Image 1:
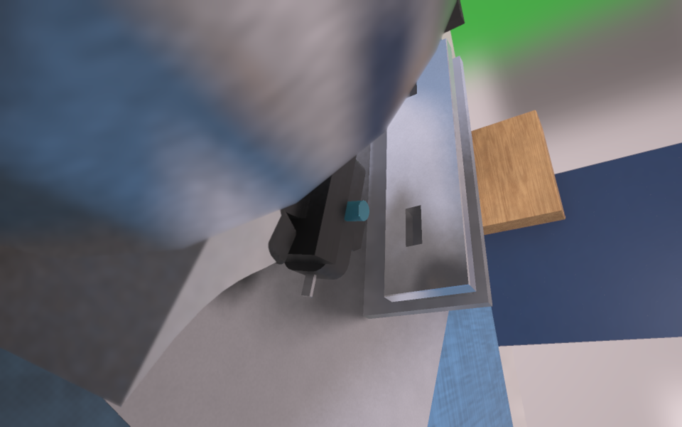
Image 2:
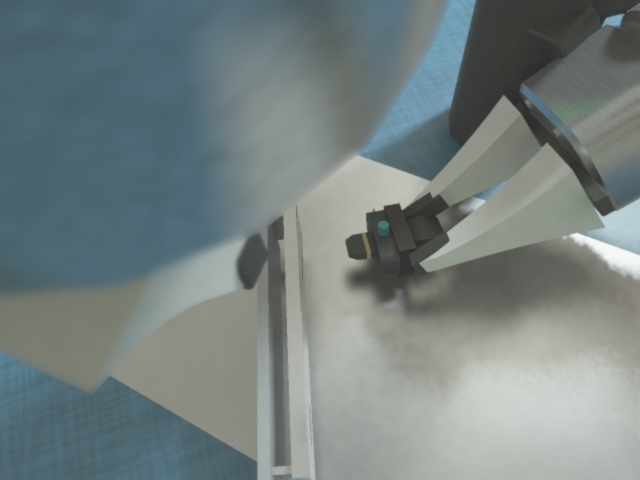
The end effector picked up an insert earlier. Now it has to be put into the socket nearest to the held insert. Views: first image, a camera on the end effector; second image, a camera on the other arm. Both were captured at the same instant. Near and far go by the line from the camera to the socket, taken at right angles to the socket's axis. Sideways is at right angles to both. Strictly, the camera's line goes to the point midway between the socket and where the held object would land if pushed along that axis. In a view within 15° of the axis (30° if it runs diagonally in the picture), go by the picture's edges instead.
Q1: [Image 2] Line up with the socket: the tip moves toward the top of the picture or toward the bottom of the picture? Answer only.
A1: Down

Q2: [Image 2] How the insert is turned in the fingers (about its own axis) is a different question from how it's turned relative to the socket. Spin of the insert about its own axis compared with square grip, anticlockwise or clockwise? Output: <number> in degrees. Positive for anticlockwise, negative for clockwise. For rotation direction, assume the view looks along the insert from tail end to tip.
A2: 11

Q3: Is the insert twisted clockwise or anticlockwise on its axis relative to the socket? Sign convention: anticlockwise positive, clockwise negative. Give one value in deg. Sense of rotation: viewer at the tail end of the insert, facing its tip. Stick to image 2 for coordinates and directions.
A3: -12

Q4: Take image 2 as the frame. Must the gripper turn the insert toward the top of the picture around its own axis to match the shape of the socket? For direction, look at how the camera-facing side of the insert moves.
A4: No

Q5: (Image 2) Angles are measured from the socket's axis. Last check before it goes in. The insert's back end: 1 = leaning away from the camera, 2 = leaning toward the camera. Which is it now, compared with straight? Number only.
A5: 1

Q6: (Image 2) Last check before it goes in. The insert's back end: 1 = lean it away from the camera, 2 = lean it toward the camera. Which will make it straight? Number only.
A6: 2

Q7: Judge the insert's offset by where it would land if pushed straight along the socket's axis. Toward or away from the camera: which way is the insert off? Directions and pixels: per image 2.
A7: Away from the camera

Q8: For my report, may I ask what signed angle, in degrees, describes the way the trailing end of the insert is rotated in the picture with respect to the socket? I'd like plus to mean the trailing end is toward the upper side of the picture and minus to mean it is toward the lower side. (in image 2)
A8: +5°
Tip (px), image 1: (359, 233)
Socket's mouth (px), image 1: (413, 225)
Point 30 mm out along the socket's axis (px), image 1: (377, 189)
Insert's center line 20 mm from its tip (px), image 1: (326, 213)
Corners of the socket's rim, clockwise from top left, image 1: (405, 208), (420, 204), (422, 243), (405, 247)
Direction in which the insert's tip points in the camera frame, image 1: [0.55, 0.36, 0.75]
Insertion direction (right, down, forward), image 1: [0.55, 0.45, 0.70]
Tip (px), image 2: (347, 248)
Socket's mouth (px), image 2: (302, 265)
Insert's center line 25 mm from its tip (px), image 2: (389, 241)
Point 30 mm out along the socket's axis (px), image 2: (357, 261)
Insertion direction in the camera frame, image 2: [-1.00, 0.09, 0.02]
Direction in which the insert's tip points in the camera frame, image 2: [-0.98, 0.17, -0.03]
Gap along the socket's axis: 25.5 mm
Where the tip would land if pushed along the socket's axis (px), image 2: (302, 252)
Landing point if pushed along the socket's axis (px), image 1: (392, 259)

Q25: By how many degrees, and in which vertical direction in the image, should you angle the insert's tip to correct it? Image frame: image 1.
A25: 4° down

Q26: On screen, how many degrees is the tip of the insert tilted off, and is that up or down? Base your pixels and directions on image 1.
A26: 4°, up

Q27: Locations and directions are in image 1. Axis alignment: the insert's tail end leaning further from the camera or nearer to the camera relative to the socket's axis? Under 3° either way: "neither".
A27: Nearer
